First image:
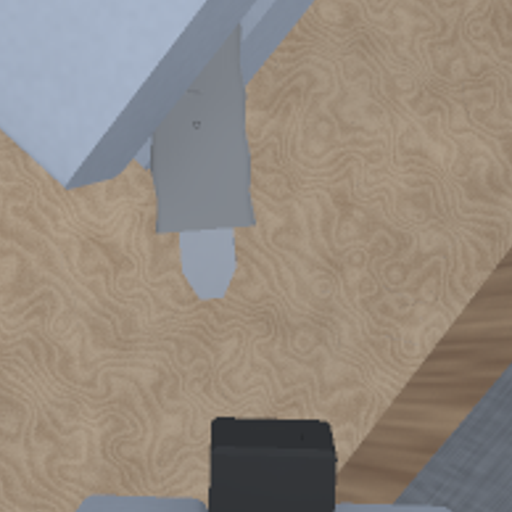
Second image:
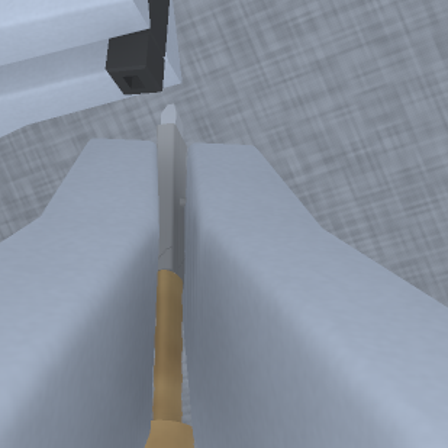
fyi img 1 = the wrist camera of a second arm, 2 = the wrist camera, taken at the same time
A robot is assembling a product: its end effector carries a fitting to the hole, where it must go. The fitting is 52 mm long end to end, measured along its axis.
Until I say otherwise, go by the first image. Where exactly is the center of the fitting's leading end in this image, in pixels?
(211, 297)
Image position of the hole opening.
(272, 432)
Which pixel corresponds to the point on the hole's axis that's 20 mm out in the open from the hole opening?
(284, 125)
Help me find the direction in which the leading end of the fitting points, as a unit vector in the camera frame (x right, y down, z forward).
[0.09, 0.98, 0.18]
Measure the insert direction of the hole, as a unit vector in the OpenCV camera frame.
[-0.02, 0.96, 0.27]
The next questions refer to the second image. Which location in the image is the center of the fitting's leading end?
(172, 107)
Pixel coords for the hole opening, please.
(134, 82)
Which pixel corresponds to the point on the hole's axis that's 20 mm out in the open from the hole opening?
(121, 210)
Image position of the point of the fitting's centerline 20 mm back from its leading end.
(170, 243)
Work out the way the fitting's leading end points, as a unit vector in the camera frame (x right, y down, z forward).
[0.04, -0.78, 0.62]
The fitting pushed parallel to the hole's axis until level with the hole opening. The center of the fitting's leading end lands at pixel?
(175, 63)
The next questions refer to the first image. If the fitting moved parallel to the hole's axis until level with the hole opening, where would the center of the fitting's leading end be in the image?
(209, 393)
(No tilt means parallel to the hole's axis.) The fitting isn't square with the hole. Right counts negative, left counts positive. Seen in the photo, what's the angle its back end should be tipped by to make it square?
-6.2°
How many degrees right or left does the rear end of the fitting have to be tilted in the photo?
6.2° right.
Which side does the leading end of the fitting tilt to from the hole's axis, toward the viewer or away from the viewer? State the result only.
toward
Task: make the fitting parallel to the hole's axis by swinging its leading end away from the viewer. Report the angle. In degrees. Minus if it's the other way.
4.7
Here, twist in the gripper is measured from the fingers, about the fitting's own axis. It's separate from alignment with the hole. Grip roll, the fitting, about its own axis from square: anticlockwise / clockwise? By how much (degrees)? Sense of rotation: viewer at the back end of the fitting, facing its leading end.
19.0° anticlockwise
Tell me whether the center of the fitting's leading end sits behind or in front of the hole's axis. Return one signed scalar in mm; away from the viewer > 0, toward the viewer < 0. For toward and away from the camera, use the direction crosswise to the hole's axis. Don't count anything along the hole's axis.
7.7
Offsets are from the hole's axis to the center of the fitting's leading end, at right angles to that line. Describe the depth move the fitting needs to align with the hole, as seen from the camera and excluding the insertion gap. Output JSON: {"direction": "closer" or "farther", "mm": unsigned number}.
{"direction": "closer", "mm": 7.7}
